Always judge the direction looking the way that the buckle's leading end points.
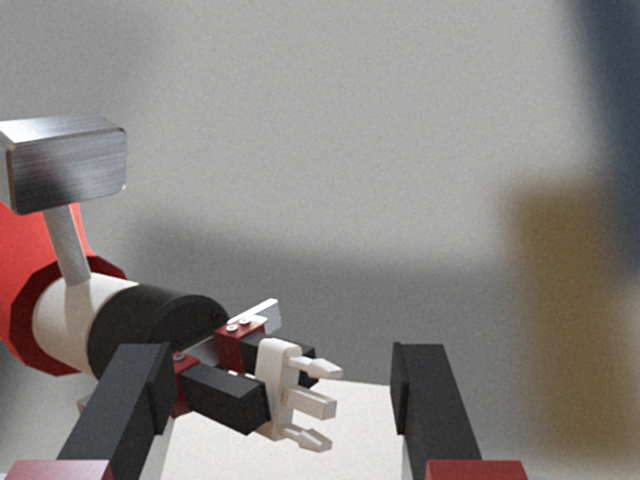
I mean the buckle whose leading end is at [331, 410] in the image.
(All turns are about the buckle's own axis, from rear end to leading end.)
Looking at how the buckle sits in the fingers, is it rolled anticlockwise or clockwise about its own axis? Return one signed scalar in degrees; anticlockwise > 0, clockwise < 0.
+22.7
